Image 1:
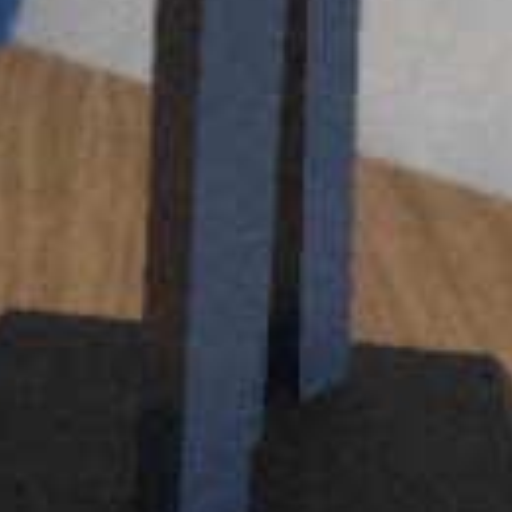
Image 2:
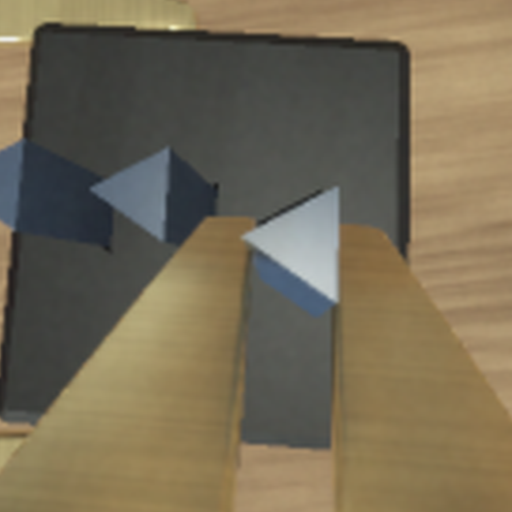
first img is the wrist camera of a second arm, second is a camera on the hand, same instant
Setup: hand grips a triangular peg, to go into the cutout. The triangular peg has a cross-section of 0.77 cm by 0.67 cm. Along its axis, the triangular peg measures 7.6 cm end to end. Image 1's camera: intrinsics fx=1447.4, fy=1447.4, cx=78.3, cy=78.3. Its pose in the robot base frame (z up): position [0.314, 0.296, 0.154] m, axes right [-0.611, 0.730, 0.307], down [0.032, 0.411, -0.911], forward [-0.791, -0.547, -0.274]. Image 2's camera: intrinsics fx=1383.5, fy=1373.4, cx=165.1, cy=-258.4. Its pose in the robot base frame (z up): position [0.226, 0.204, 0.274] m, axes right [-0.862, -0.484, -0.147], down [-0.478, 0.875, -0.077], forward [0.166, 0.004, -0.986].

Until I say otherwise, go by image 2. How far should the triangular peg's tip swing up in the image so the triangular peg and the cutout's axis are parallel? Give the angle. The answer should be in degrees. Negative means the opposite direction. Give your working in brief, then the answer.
Tip at (298, 282)
50 mm back along its center line: (302, 260)
If it were straight, that would be at (291, 282)
The difference has a component of 22.2 px up in the image
At about 12.34 px/mm, that's 22.2 / 12.34 = 1.8 mm
Its back end leans asin(1.8 / 50) = 2° that way, so its tip points down in the image
=> 2
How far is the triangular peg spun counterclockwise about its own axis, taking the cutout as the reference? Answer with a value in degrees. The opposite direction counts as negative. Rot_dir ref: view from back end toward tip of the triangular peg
0
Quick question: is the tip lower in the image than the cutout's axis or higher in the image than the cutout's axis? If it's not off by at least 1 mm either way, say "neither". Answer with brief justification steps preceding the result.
Tip at (298, 282), cutout at (298, 226)
Gap along the axis ≈ 0.3 mm
Pushed straight in, it lands at (298, 282)
Its miss has a component of 55.6 px down in the image
Scale that way ≈ 8.79 px/mm
Offset = 55.6 / 8.79 = 6.3 mm
=> lower
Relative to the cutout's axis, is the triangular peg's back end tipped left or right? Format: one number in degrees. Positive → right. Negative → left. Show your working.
Tip at (298, 282)
50 mm back along its center line: (302, 260)
If it were straight, that would be at (291, 282)
The difference has a component of 11.4 px right
At about 11.64 px/mm, that's 11.4 / 11.64 = 1.0 mm
Its back end leans asin(1.0 / 50) = 1° that way, so its tip points left
=> 1
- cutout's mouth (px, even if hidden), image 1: (225, 380)
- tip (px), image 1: (301, 383)
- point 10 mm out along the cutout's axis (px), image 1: (230, 266)
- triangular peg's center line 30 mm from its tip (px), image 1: (309, 26)
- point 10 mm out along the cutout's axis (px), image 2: (297, 223)
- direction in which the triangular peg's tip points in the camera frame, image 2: [0.08, 0.40, 0.91]
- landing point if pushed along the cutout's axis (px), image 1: (301, 387)
